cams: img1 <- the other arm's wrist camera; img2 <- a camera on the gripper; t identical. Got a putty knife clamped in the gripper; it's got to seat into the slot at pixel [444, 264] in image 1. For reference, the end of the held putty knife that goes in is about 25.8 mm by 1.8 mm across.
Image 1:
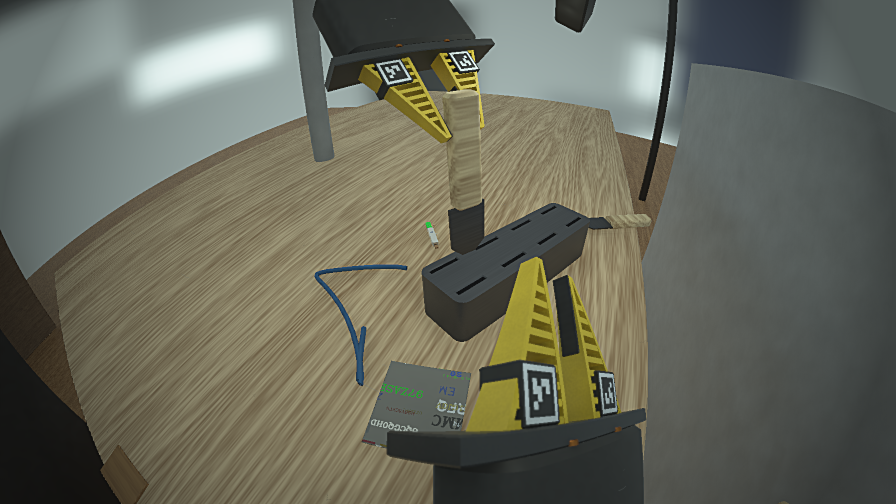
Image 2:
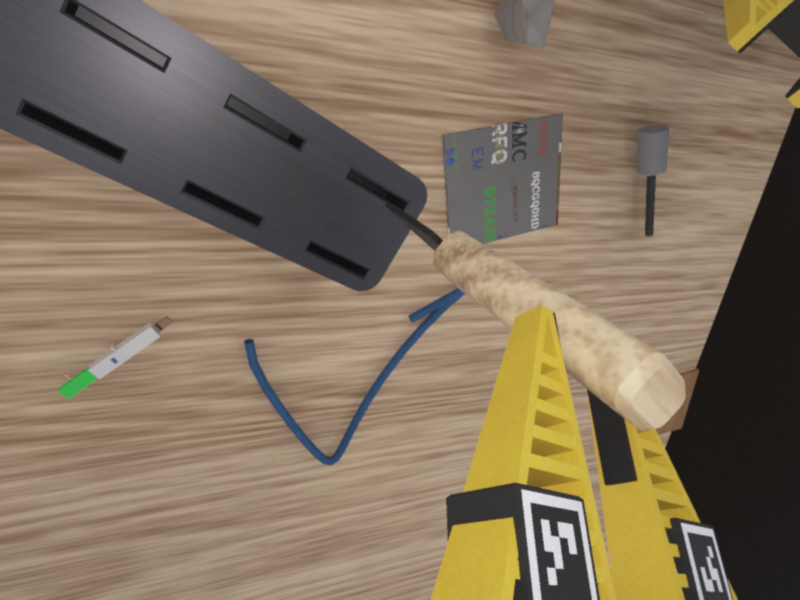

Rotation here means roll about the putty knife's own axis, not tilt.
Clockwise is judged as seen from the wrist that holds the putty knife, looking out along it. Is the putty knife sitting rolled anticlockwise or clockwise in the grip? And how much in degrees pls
clockwise, 11°
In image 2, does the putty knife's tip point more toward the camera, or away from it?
away
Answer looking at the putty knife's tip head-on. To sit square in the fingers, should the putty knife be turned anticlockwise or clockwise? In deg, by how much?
clockwise, 11°
